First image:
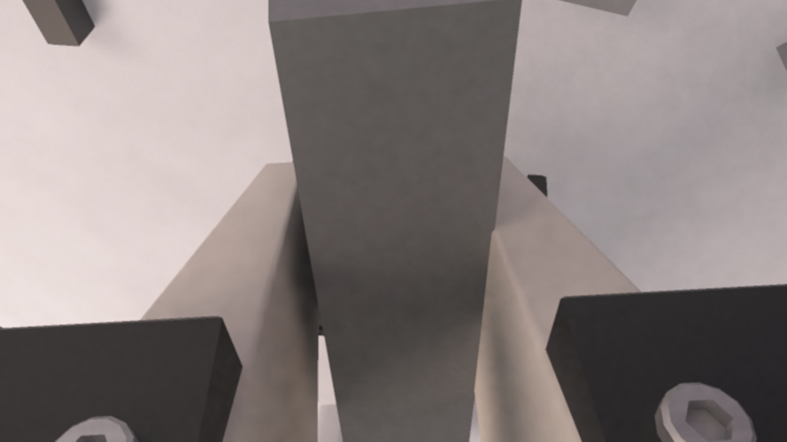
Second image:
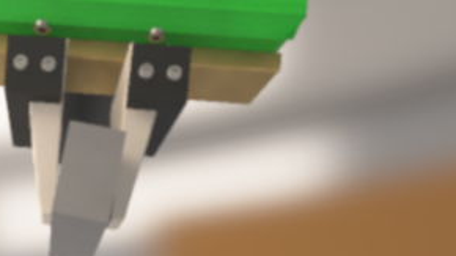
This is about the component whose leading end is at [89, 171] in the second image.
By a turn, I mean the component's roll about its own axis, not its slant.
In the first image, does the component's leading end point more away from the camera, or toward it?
Away

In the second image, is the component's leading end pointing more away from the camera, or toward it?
Toward

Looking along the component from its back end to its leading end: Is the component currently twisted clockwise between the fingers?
No

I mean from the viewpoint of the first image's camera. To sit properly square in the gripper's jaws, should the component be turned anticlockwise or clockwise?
Clockwise

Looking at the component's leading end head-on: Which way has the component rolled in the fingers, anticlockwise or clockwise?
Clockwise
